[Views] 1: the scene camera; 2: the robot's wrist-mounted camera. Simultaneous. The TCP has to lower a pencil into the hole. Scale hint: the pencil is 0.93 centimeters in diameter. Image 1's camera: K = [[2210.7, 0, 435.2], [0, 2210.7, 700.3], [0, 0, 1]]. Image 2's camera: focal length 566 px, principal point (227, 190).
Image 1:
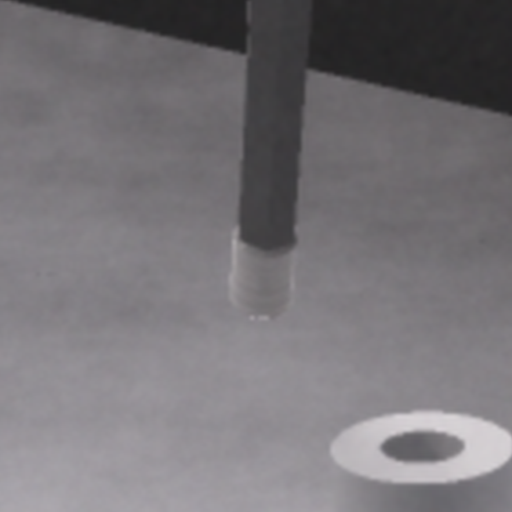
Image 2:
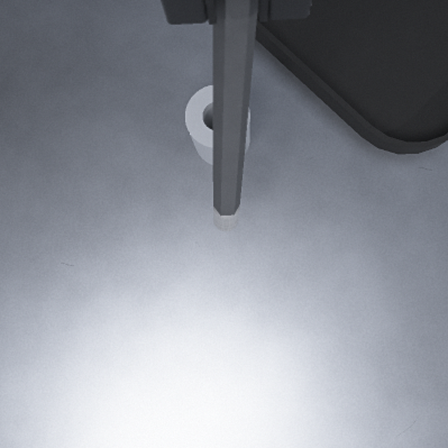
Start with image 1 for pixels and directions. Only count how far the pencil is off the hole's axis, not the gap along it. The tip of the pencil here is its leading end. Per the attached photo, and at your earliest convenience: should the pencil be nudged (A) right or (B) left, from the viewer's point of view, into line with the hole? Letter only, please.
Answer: A
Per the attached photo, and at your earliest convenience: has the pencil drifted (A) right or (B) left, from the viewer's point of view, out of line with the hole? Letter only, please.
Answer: B
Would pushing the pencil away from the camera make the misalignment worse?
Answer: Yes
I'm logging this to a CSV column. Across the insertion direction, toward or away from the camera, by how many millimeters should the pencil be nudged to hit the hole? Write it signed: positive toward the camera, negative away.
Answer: 35.5
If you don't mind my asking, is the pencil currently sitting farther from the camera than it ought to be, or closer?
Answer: farther
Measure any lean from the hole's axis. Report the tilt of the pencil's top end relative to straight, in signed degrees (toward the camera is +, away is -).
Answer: +19°
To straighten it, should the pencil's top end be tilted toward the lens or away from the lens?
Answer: Away from the lens, 19 degrees.
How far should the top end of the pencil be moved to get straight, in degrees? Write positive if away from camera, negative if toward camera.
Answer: +19°
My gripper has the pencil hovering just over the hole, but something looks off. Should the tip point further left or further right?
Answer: Further right.
